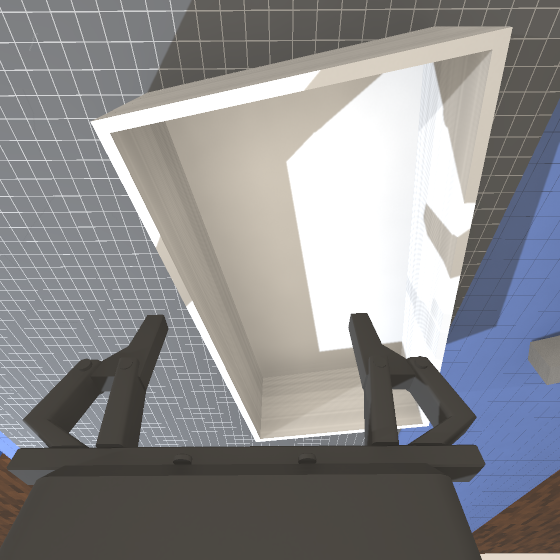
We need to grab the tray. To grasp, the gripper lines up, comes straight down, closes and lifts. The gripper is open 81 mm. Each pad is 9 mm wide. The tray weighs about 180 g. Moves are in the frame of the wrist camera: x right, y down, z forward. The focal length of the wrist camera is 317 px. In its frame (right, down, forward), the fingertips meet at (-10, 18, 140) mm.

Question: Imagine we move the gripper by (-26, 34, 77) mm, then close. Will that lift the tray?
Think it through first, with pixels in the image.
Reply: Open fingertips: (168, 356) and (286, 355)
Their height above the table: 19 mm
Way in: clear.
The fingers overlap it by 34 mm from their tips.
Width at the pads: 5 mm
Once gripped, the pads press on it about 5° from head-on.
Weight: about 180 g
Center of mass: (317, 286), 76 mm horizontally from the middle of where it's gripped
The pads can hold that.
Answer: Yes.

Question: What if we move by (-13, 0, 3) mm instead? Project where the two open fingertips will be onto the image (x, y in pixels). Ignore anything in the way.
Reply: (140, 321) and (319, 320)

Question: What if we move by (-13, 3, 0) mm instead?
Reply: (136, 329) and (319, 327)

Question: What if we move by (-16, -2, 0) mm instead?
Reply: (129, 318) and (312, 317)

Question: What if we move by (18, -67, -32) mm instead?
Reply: (186, 140) and (423, 138)
